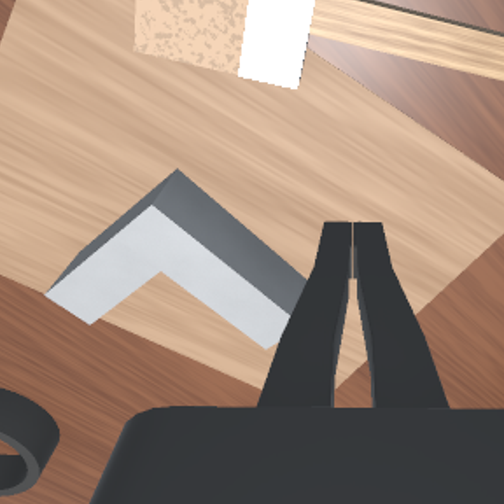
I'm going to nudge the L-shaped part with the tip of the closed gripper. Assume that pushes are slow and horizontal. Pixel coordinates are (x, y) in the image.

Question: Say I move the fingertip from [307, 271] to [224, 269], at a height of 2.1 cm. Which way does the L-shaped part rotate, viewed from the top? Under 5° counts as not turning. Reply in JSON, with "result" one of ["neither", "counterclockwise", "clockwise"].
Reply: {"result": "clockwise"}
